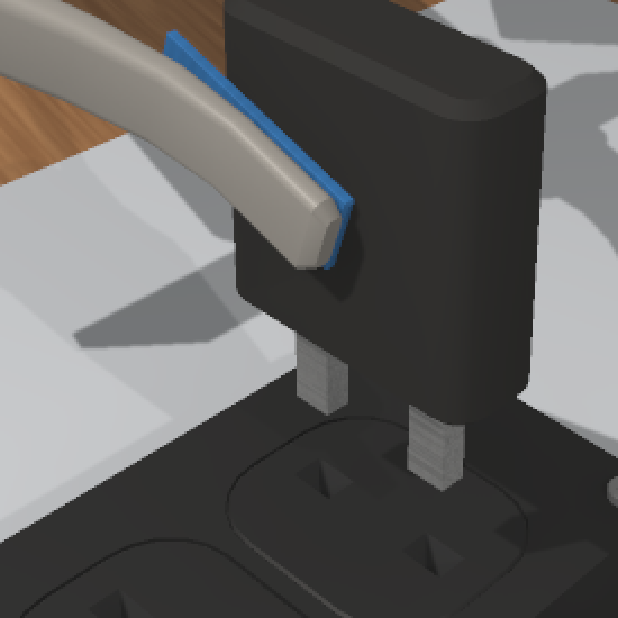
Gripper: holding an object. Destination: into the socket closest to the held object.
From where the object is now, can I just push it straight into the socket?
Yes. It's lined up and straight, so slide it straight in.
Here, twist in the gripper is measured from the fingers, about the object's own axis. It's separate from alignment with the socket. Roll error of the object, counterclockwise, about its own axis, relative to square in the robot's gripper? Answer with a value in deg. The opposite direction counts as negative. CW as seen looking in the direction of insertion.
0
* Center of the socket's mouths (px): (376, 515)
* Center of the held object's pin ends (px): (377, 437)
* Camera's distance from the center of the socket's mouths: 23.8 cm
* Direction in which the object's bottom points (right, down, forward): [-0.04, 0.88, 0.48]
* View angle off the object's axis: 50 deg
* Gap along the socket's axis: 14.3 mm
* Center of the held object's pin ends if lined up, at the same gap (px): (377, 437)
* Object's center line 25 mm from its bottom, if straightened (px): (379, 289)
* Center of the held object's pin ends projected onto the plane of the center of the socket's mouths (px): (376, 515)
